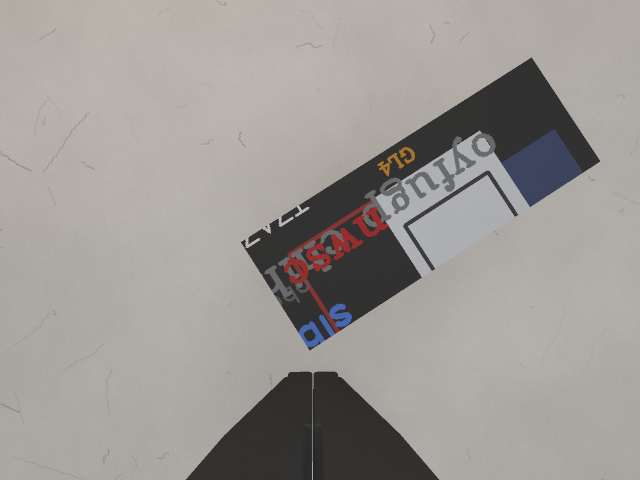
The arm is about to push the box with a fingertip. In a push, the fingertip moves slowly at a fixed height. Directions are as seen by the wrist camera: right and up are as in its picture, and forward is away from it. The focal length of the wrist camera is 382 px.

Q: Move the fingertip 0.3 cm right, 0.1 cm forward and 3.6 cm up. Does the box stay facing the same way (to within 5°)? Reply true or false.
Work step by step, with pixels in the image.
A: The push goes from (312, 397) to (321, 284).
In the image, it goes mostly up.
The center of mass is at (400, 211). Projected to the push's height, it's at (388, 217).
The push's line passes left of the center of mass.
Pushing up, left of the center of mass, turns it clockwise.
Answer: false

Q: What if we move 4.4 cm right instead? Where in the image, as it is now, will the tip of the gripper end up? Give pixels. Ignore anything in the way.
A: (450, 396)

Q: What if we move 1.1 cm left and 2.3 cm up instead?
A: (280, 326)

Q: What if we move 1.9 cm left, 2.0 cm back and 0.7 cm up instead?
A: (239, 403)
